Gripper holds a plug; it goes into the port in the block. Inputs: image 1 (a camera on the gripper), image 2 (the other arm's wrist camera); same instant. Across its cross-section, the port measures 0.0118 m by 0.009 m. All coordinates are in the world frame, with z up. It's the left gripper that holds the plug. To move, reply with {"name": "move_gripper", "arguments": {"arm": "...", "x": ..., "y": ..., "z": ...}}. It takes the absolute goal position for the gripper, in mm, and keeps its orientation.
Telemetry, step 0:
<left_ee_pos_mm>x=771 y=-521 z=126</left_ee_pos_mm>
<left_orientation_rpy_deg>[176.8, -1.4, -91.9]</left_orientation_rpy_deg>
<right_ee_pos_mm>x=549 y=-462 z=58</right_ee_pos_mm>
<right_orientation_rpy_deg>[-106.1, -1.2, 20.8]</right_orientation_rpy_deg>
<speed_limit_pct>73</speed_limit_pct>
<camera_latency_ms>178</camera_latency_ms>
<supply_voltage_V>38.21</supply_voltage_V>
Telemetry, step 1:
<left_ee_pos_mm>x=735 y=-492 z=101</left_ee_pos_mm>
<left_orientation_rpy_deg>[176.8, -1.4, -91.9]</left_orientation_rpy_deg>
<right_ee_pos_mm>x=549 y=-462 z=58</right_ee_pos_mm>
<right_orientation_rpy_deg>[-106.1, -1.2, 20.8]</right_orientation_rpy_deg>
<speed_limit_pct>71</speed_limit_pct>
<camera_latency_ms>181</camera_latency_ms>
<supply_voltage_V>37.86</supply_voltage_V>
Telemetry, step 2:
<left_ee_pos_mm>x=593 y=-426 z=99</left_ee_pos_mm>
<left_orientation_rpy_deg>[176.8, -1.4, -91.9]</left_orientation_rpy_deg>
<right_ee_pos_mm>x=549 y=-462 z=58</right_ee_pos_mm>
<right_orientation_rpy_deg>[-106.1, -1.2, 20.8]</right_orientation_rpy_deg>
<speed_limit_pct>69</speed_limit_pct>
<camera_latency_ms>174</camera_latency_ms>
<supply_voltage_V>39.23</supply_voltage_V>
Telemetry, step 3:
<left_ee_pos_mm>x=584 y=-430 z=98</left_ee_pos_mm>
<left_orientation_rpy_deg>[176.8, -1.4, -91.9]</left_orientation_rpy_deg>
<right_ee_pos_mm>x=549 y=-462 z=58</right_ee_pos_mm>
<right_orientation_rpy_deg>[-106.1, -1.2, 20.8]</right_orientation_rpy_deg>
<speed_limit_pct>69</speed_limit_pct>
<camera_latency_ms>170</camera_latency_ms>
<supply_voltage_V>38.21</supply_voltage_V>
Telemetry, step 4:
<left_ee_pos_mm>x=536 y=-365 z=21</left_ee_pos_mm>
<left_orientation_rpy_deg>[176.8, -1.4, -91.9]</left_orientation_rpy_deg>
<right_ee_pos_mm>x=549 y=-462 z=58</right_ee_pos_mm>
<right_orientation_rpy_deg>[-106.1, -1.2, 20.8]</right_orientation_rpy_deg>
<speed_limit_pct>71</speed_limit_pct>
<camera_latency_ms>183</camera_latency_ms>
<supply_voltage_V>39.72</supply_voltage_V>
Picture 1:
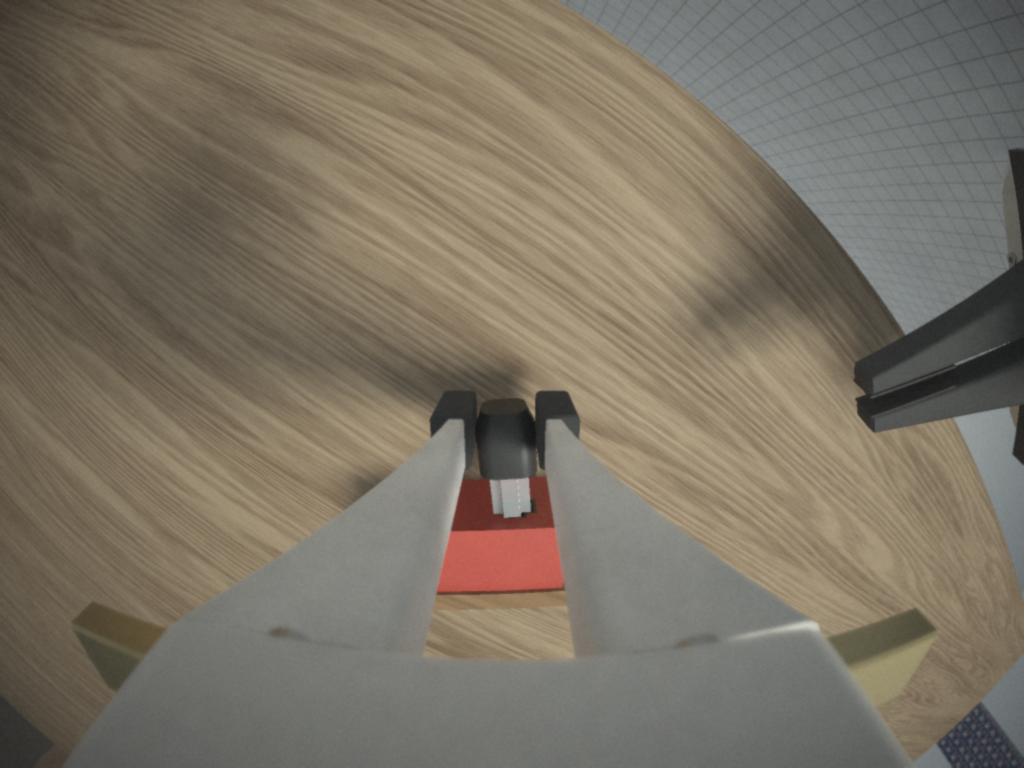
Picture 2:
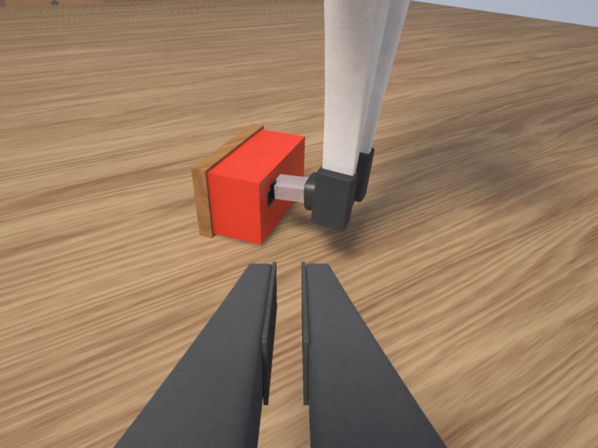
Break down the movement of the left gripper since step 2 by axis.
x=-57 y=61 z=-78
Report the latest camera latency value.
183 ms
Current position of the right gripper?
x=549 y=-462 z=58
